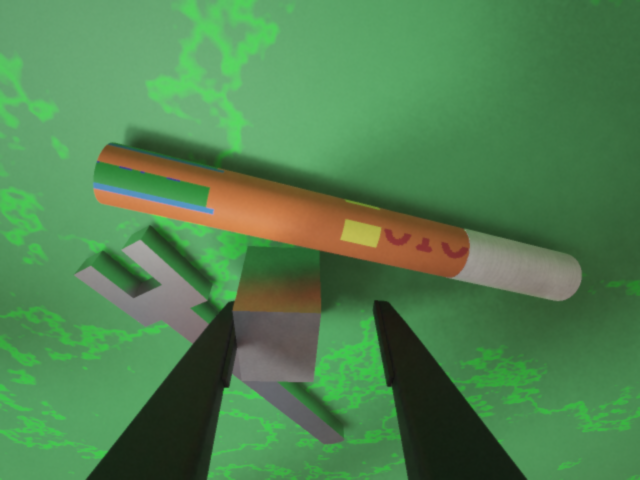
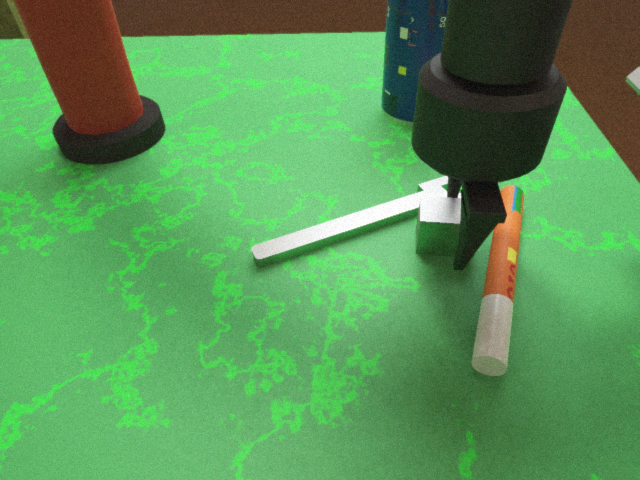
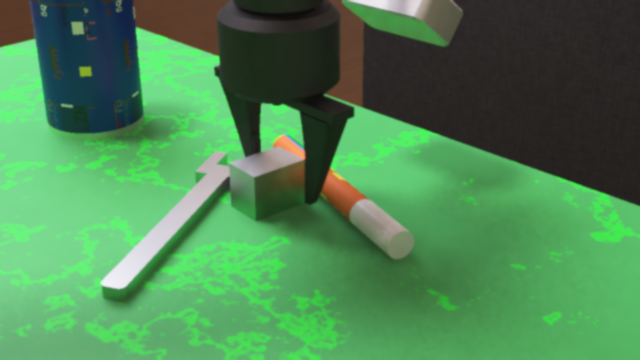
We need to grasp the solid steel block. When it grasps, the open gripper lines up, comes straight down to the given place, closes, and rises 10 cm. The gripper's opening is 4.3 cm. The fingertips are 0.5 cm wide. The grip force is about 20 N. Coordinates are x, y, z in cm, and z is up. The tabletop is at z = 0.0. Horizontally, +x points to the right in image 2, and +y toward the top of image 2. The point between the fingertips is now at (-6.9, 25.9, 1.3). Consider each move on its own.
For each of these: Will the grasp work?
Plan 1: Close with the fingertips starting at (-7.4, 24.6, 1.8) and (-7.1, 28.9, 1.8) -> Yes.
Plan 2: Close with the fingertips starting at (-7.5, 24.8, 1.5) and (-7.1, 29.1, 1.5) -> Yes.
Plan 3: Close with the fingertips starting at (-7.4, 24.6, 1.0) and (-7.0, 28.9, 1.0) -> Yes.
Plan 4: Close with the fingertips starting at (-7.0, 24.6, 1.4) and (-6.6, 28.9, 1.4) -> Yes.
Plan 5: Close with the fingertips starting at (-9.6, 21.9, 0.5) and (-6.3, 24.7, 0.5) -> No.
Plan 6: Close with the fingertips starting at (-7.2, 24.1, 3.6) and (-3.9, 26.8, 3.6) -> No.
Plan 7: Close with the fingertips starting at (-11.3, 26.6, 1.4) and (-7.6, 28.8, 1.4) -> No.
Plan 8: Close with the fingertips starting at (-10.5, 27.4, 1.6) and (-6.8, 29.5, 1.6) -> No.
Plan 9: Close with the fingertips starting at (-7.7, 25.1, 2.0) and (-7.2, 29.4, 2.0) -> Yes.
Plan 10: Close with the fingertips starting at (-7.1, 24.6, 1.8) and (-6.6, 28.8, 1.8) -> Yes.
